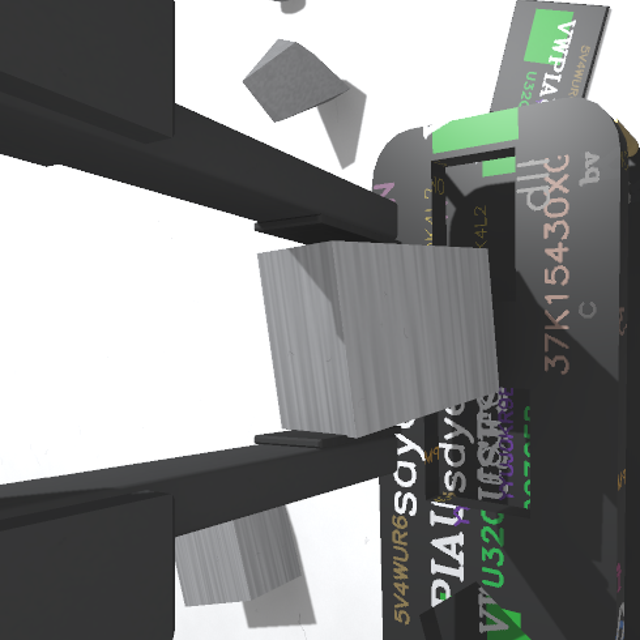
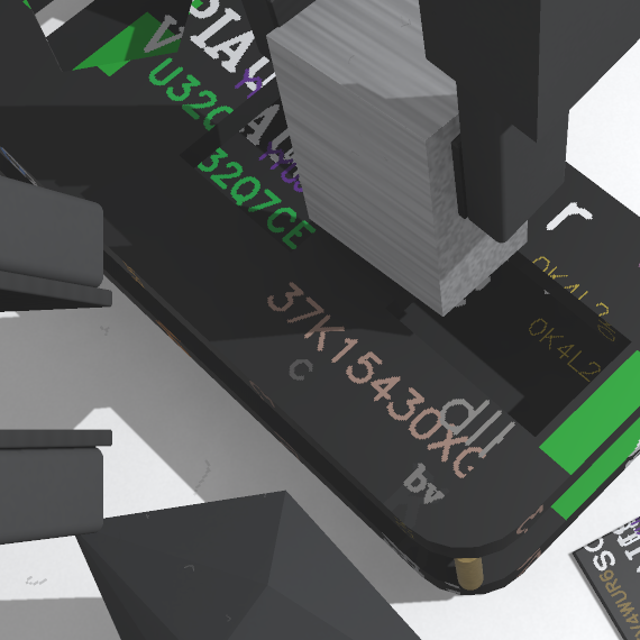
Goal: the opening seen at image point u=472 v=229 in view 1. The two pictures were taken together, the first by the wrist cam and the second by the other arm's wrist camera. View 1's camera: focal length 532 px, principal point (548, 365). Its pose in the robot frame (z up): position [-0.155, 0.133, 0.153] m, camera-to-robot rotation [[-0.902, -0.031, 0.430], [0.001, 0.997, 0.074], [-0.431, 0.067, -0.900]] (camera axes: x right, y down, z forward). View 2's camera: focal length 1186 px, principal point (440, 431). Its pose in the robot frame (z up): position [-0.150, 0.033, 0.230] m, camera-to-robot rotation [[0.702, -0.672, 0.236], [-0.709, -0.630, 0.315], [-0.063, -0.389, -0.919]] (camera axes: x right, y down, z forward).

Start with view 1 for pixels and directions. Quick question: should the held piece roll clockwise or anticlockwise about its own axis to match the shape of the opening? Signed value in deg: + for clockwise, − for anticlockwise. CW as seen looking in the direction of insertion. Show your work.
Across its leading end, its midline runs from (452, 253) to (464, 389)
Matched to the opening, that would run from (453, 252) to (463, 389)
So it's rolled about 2° anticlockwise
Final answer: 2
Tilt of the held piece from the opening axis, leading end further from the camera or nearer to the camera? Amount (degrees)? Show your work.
Leading end at (458, 322)
30 mm back along its center line: (367, 334)
If it were straight, that would be at (375, 321)
The difference has a component of 8.5 px further from the camera
At about 3.61 px/mm, that's 8.5 / 3.61 = 2.4 mm
Its rear end leans asin(2.4 / 30) = 5° that way, so its leading end points nearer to the camera
Final answer: 5° nearer
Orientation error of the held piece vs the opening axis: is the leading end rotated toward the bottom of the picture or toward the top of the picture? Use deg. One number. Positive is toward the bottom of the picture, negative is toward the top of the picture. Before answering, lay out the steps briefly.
Leading end at (458, 322)
30 mm back along its center line: (367, 334)
If it were straight, that would be at (375, 321)
The difference has a component of 14.8 px toward the bottom of the picture
At about 4.65 px/mm, that's 14.8 / 4.65 = 3.2 mm
Its rear end leans asin(3.2 / 30) = 6° that way, so its leading end points toward the top of the picture
Final answer: -6
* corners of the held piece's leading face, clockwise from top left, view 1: (419, 257), (487, 248), (499, 391), (432, 387)
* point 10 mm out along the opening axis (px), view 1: (449, 222)
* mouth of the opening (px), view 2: (506, 324)
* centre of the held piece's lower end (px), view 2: (416, 230)
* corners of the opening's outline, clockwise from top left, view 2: (385, 308), (480, 221), (631, 341), (535, 437)
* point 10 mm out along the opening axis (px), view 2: (506, 298)
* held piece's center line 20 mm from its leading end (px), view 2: (408, 156)
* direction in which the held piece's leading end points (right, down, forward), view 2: [0.06, 0.51, 0.86]
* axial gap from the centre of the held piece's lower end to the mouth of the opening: 5.0 mm
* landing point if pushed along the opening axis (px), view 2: (418, 244)
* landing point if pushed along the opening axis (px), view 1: (469, 322)
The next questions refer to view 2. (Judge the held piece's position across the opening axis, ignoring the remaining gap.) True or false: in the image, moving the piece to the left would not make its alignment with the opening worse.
False
